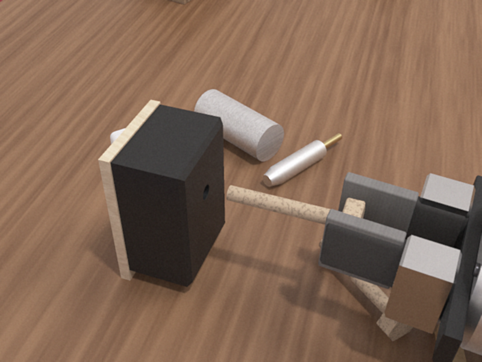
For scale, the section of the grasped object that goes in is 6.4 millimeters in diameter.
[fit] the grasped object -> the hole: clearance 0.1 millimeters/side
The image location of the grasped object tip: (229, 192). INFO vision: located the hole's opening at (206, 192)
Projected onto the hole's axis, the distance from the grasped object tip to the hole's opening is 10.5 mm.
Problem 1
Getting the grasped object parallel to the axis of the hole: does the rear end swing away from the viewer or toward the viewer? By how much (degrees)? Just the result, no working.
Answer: 0°
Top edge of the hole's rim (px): (208, 184)
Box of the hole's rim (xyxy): [203, 184, 209, 200]
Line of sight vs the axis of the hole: 72°
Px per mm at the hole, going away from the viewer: 0.7
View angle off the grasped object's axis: 74°
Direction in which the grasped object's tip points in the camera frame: [-0.94, -0.22, 0.26]
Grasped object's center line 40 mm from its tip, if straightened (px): (324, 216)
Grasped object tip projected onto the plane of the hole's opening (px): (205, 187)
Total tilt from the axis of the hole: 0°
